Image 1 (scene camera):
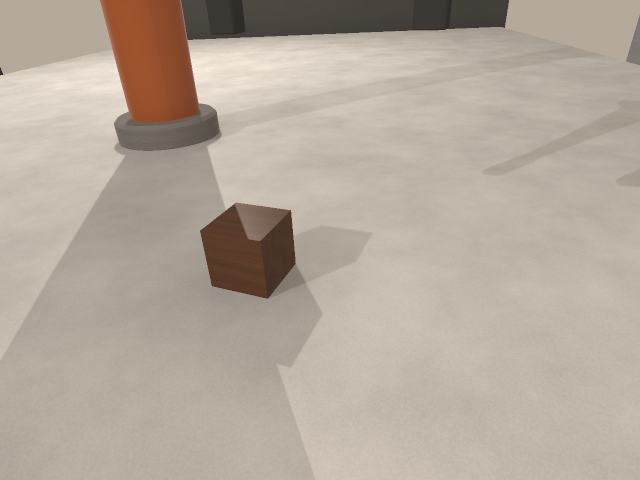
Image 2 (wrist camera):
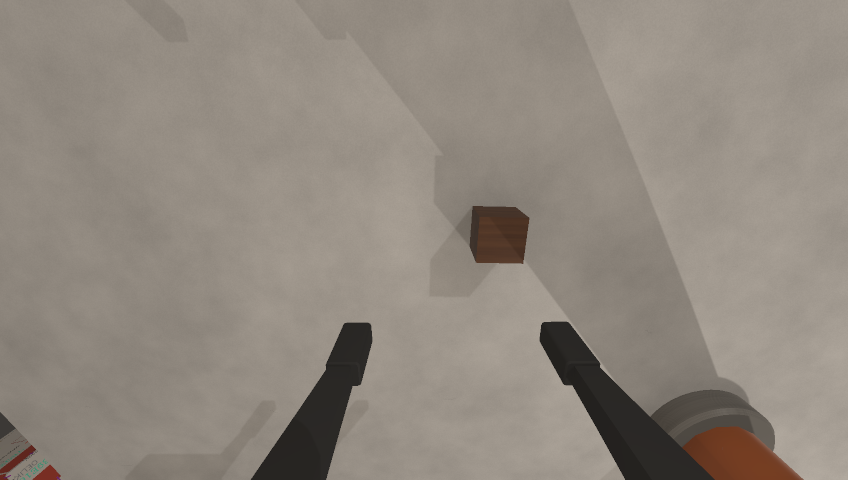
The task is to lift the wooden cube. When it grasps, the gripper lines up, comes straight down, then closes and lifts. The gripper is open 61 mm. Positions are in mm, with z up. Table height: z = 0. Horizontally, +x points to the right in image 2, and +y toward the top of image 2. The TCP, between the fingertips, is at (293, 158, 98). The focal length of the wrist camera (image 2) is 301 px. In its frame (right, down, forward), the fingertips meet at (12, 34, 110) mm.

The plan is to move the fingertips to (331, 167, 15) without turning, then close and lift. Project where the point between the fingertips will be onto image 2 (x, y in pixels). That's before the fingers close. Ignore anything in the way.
(506, 237)

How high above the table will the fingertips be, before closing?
15 mm

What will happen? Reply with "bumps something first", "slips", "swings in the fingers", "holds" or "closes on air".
holds
